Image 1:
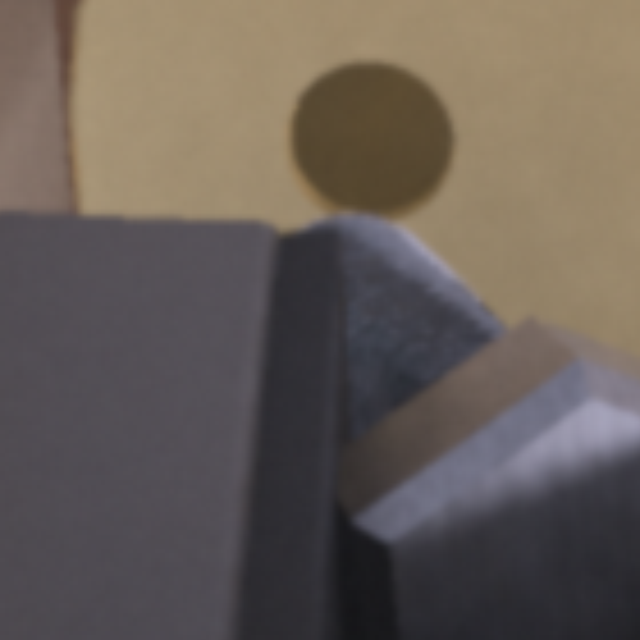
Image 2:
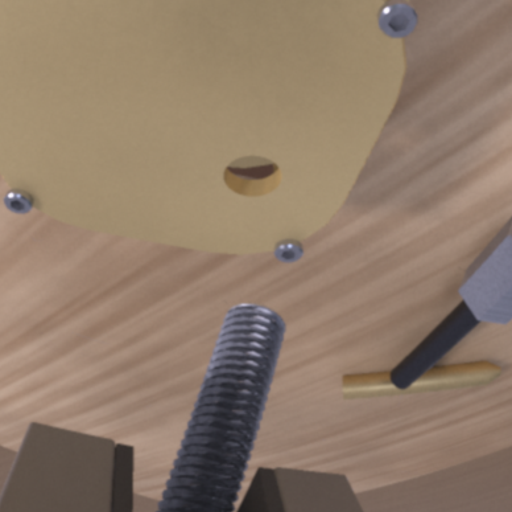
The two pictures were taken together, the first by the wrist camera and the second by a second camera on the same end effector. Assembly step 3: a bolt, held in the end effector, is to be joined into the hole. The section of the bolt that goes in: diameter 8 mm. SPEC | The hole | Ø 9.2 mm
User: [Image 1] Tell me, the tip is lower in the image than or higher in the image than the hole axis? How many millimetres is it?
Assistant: 2.8 mm lower
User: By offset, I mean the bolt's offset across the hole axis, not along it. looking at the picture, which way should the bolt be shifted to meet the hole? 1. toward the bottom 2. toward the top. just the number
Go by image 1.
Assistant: 2
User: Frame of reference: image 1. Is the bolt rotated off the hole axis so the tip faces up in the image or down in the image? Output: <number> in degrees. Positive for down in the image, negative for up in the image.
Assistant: -1
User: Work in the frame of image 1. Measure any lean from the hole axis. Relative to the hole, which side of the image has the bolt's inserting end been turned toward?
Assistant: Left
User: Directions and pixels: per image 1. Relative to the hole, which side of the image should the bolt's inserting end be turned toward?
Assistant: Right
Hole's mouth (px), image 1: (369, 143)
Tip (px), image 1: (345, 299)
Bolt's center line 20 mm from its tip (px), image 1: (453, 433)
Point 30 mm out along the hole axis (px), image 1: (340, 245)
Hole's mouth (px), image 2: (252, 176)
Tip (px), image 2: (255, 321)
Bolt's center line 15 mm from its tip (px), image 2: (224, 423)
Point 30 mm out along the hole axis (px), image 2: (248, 346)
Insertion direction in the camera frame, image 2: [0.13, -0.72, 0.68]
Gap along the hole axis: 27.8 mm
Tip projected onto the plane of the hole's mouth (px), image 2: (258, 164)
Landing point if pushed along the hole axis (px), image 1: (370, 193)
